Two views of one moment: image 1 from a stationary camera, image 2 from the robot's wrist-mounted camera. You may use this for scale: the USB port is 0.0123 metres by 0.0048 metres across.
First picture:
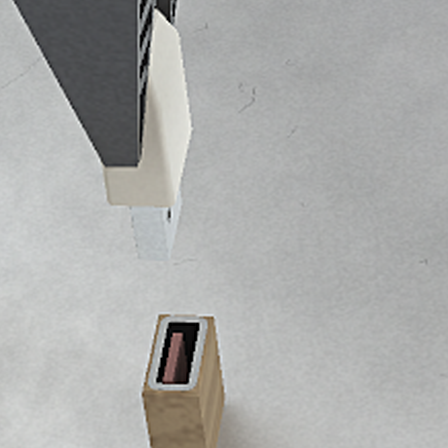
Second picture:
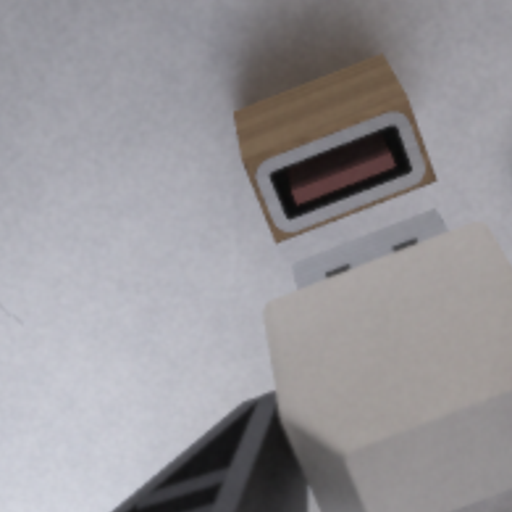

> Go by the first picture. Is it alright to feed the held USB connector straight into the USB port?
Yes. It's lined up and straight, so guide it straight in.
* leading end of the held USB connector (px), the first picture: (160, 231)
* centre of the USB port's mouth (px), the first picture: (178, 352)
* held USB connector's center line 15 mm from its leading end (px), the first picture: (148, 151)
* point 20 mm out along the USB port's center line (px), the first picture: (162, 253)
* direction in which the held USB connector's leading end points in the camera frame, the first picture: [0.12, 0.82, 0.57]
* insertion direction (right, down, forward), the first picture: [0.12, 0.82, 0.57]
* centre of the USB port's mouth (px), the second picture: (341, 172)
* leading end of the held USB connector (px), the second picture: (373, 260)
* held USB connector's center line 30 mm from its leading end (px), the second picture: (432, 424)
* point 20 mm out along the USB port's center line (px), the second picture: (367, 244)
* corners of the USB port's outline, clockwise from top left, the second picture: (267, 173), (396, 122), (413, 171), (287, 221)
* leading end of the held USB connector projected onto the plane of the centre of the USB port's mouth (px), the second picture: (340, 171)
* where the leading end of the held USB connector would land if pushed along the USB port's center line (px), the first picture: (178, 352)
